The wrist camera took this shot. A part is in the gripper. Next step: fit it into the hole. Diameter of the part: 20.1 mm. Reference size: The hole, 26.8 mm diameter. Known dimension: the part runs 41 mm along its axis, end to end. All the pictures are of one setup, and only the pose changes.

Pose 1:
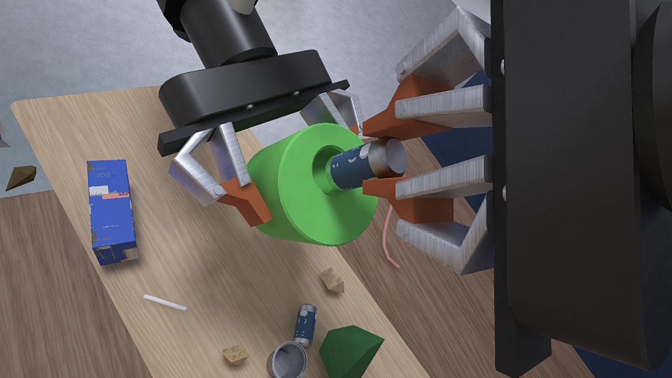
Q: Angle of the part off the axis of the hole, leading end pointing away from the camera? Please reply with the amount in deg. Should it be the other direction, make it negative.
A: -6
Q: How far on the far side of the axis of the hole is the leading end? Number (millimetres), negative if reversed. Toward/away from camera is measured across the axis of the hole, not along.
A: -1.1
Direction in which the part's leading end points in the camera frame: [-0.64, 0.15, 0.75]

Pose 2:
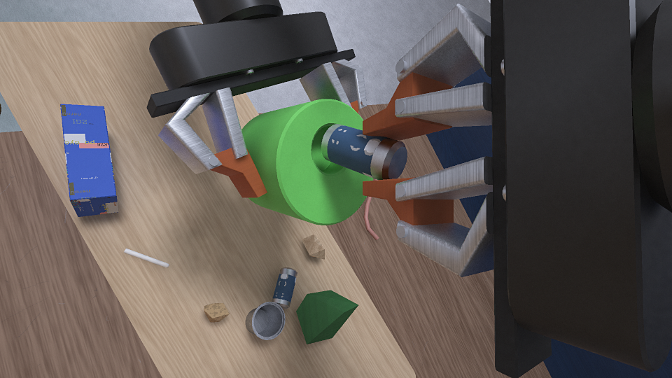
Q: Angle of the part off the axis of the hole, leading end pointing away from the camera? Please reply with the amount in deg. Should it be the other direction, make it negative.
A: -11
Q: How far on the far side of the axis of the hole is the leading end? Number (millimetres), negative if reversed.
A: -3.9
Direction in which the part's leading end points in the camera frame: [-0.74, -0.35, 0.57]

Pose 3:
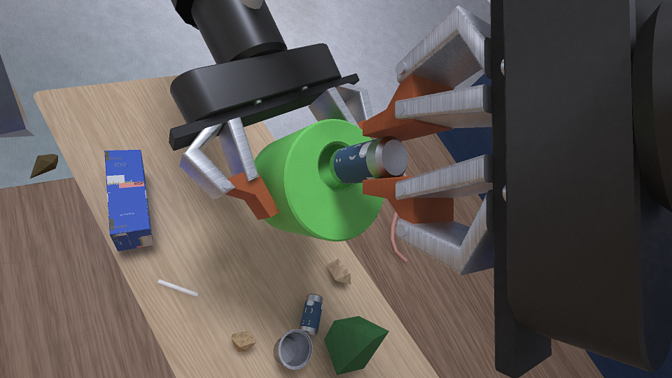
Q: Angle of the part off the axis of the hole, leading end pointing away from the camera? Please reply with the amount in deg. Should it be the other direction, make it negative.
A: 0
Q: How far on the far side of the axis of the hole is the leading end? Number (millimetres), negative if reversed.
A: 0.0
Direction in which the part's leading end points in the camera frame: [-0.54, 0.02, 0.84]
